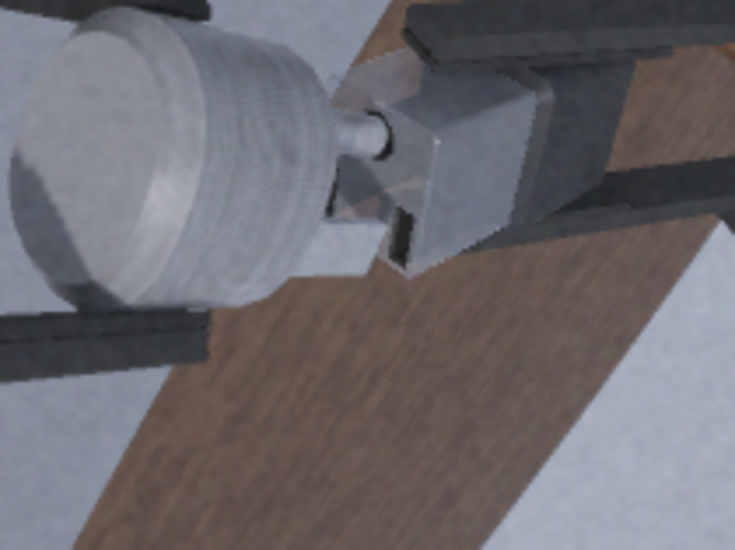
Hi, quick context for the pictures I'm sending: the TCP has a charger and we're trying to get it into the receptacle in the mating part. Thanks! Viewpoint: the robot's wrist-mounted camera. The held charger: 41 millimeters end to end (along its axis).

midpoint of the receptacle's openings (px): (368, 177)
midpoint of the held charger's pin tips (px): (352, 182)
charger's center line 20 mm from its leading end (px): (236, 171)
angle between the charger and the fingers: 0°
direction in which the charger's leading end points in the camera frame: [0.55, -0.02, 0.84]
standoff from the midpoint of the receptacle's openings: 4 mm
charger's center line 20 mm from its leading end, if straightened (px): (217, 243)
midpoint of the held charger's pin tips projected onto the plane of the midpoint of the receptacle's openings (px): (376, 171)
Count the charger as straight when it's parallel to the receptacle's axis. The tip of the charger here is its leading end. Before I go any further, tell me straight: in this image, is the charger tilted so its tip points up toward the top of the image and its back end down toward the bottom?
No
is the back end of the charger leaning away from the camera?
no
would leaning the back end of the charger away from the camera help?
yes
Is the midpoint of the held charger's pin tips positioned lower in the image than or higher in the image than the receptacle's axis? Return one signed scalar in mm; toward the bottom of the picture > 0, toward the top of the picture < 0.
0
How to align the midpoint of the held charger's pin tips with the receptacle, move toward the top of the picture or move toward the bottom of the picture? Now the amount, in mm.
0 mm
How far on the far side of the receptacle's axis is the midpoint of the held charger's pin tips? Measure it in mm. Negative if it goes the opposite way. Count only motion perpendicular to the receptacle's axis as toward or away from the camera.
-2
